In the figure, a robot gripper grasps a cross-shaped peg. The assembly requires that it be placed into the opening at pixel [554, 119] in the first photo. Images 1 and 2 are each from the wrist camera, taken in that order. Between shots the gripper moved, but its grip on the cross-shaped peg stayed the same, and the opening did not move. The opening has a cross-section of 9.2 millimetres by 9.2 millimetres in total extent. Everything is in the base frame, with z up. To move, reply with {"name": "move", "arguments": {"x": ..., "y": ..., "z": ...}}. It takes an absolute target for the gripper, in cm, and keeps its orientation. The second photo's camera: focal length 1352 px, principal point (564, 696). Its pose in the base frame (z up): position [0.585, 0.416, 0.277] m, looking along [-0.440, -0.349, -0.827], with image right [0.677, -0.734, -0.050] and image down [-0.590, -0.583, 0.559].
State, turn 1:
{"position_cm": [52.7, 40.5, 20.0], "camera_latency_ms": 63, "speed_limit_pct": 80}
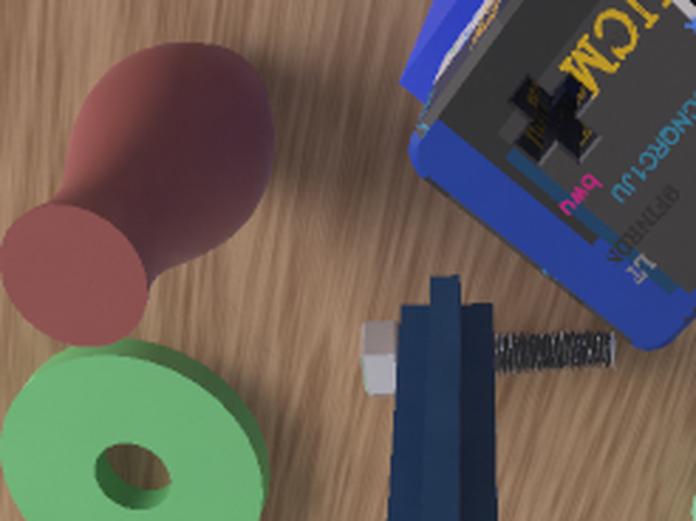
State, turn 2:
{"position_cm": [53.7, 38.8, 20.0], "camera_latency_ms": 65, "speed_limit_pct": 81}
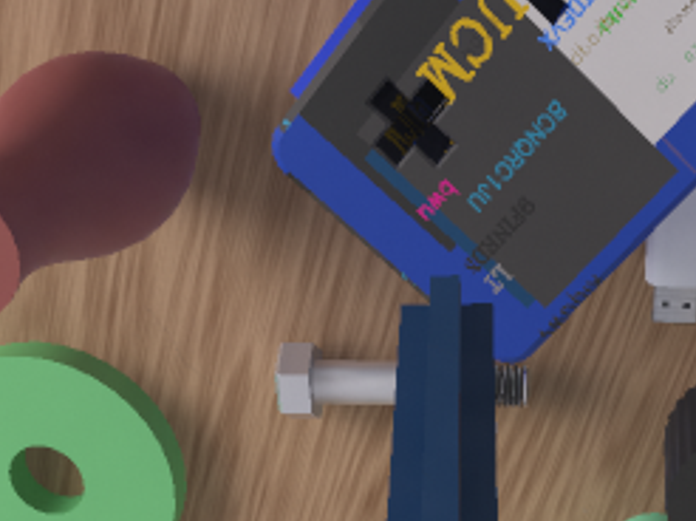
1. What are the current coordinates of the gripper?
[53.7, 38.8, 20.0]
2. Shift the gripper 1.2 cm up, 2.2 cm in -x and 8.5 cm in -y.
{"name": "move", "arguments": {"x": 51.5, "y": 30.3, "z": 21.2}}
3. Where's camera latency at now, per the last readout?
65 ms
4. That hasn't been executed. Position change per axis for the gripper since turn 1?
[1.0, -1.7, 0.0]
